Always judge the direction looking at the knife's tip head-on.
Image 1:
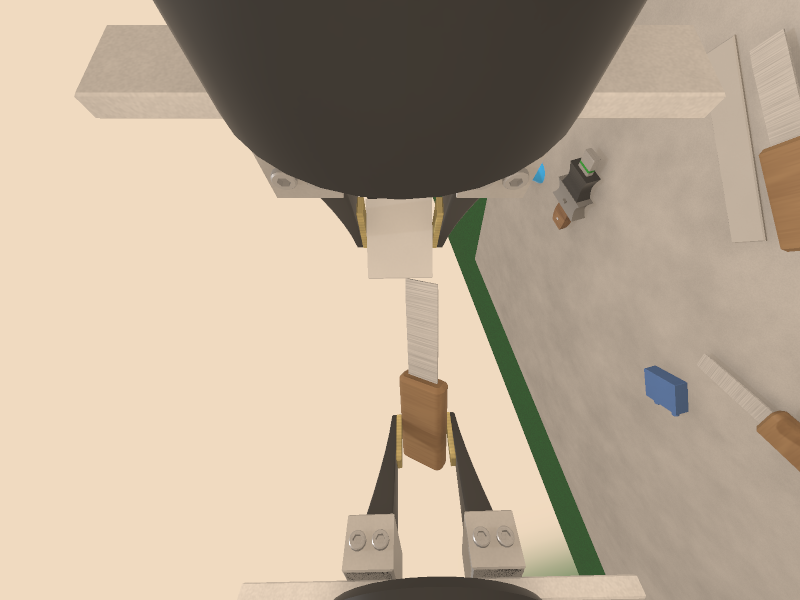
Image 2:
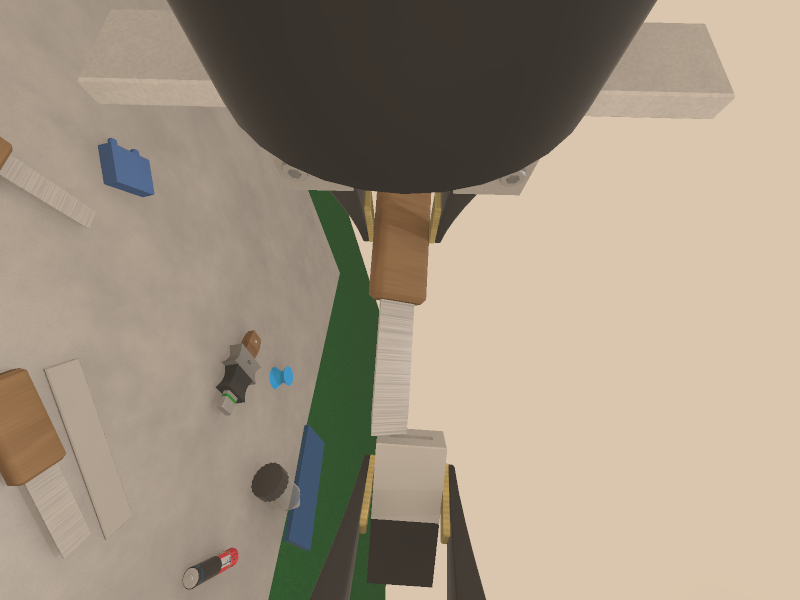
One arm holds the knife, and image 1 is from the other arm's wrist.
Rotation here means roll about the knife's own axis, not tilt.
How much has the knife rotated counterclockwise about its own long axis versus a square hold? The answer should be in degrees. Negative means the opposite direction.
-31
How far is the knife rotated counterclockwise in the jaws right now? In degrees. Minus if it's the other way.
-31
